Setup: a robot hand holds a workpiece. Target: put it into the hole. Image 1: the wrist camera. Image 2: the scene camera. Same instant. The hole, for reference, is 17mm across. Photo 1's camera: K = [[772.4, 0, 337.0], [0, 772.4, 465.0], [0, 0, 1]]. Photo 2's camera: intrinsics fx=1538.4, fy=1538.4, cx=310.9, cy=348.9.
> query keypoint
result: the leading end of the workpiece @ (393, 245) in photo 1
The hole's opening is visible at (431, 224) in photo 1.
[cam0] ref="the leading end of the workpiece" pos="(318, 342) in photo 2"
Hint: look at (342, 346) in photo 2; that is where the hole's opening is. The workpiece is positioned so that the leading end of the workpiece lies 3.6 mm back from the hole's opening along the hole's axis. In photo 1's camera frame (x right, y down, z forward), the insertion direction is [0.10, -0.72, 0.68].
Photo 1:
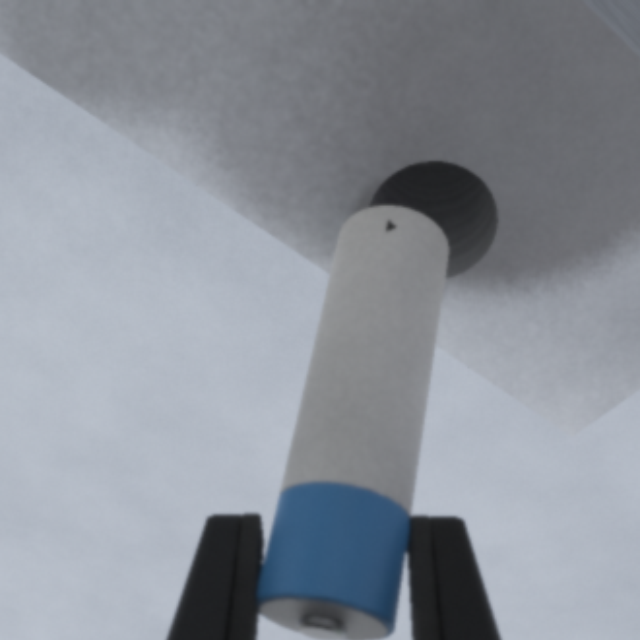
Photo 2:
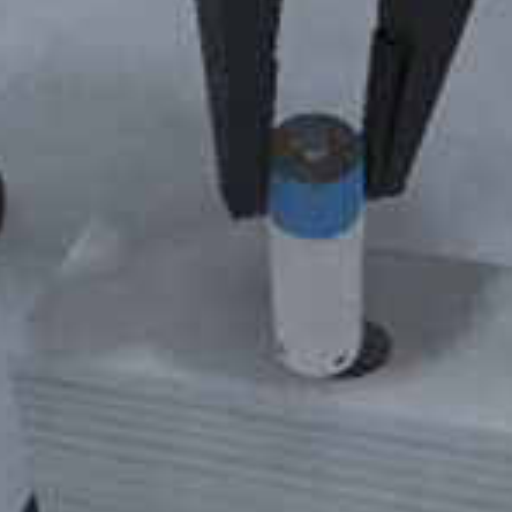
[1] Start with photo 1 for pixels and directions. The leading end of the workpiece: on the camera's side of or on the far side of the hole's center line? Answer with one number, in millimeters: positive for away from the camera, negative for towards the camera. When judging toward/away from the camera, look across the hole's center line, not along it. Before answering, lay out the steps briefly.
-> Photo 1: tip at (393, 245), hole at (431, 224)
Photo 2: tip at (318, 342), hole at (342, 346)
Let g be the gap along the axis, d the offset away from photo 1's camera, and s the offset to the right in photo 1
s ≈ -4.7 mm
In photo 1 it looks 2.6 mm out along the axis: 0.49 g + 0.87 d + 0.04 s = 2.6
In photo 2 it looks 0.9 mm out along the axis: 0.76 g - 0.61 d + 0.22 s = 0.9
Solving: g = 3.5 mm, d = 1.2 mm
=> 1.2
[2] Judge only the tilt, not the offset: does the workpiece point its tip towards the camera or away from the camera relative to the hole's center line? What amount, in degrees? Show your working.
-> If it were straight, the workpiece would be seen about 31° from end-on
It's seen about 47° from end-on
Its tail end leans 47 - 31 = 16° away from the camera, so its tip points towards the camera
=> 16° towards
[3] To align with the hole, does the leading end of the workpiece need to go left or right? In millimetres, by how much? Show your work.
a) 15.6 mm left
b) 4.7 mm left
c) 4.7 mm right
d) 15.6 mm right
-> Tip at (393, 245), hole at (431, 224)
Gap along the axis ≈ 3.6 mm
Pushed straight in, it lands at (394, 231)
Its miss has a component of 36.2 px left
Scale that way ≈ 7.66 px/mm
Offset = 36.2 / 7.66 = 4.7 mm
=> c
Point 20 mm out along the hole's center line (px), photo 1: (428, 315)
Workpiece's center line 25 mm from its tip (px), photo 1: (362, 409)
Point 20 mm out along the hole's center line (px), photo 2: (339, 253)
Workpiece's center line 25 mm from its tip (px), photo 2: (316, 253)
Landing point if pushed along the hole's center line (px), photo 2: (319, 357)
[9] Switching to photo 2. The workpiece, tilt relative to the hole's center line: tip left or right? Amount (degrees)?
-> 1° left
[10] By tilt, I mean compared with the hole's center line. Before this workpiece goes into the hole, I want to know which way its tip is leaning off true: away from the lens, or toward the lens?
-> Away from the lens
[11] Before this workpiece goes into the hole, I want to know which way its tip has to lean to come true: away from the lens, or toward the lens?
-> Toward the lens
